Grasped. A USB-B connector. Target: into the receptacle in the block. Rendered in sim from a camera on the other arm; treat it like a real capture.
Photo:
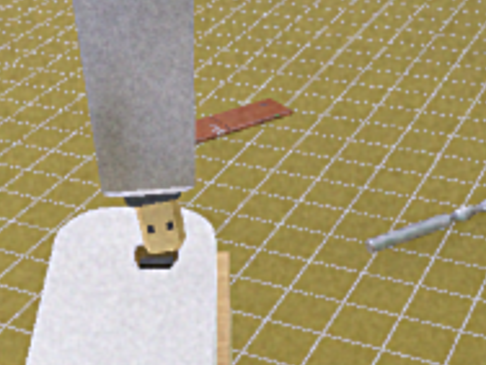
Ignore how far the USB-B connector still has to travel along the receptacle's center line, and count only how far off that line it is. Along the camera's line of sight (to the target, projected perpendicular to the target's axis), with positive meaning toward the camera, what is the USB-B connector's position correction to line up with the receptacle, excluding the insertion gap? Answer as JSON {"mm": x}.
{"mm": -6.5}
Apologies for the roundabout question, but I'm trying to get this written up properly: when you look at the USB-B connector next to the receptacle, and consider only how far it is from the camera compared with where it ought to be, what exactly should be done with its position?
Move it farther from the camera
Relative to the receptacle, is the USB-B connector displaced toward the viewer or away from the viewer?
Toward the viewer
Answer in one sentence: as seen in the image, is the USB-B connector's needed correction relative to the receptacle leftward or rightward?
Its needed correction is leftward.
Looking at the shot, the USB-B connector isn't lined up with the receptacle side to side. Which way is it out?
Right
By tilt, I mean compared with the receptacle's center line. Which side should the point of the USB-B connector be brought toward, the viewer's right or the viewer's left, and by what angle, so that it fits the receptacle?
The viewer's left, 7°
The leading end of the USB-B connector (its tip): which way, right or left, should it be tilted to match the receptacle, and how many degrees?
Left, 7°
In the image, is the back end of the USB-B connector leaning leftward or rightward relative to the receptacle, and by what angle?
Leftward, 7°
